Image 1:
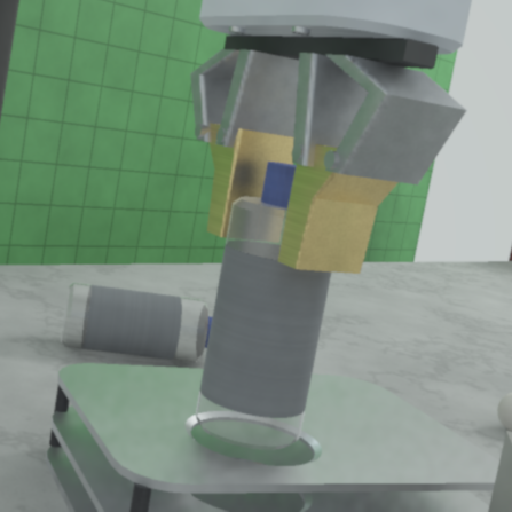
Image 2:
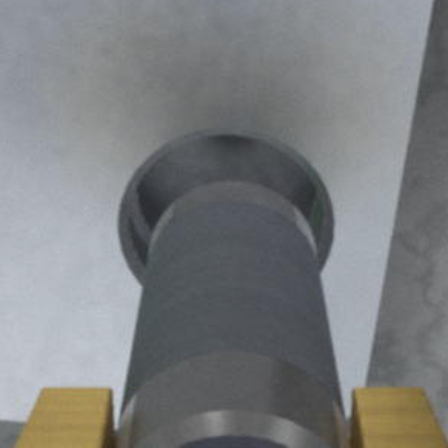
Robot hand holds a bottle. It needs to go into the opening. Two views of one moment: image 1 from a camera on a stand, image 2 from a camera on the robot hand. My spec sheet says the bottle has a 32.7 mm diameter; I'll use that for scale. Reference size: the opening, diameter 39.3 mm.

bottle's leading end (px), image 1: (246, 430)
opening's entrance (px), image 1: (253, 436)
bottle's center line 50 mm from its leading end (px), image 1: (275, 273)
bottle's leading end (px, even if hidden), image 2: (232, 252)
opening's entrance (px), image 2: (226, 228)
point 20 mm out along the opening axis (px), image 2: (225, 280)
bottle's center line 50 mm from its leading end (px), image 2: (232, 419)
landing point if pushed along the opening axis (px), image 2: (232, 245)
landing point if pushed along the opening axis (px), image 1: (244, 438)
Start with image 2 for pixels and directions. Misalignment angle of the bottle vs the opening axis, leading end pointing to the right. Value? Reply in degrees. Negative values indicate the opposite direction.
0
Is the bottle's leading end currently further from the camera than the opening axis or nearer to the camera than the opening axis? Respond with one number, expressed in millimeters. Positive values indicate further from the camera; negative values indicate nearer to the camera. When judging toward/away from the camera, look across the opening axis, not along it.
3.8
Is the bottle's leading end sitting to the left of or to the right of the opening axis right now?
right
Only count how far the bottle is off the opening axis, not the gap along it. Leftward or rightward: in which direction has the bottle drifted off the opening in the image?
Rightward
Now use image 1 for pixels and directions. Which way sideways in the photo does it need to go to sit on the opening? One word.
right
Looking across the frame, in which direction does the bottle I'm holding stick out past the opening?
To the left.
